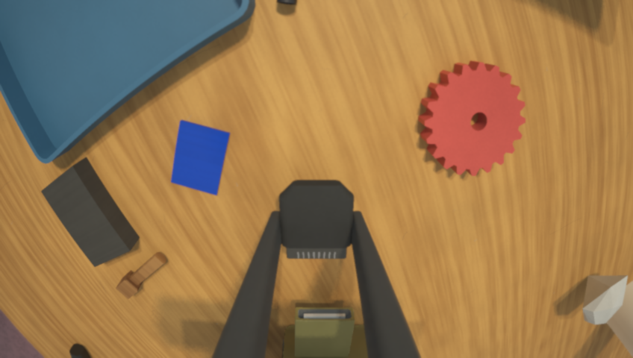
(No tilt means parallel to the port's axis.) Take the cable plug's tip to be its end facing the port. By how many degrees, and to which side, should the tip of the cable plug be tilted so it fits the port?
2.3° to the left
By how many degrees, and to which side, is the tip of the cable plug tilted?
2.3° to the right
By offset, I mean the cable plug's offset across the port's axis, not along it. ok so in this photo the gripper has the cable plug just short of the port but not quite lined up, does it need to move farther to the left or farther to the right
farther to the right
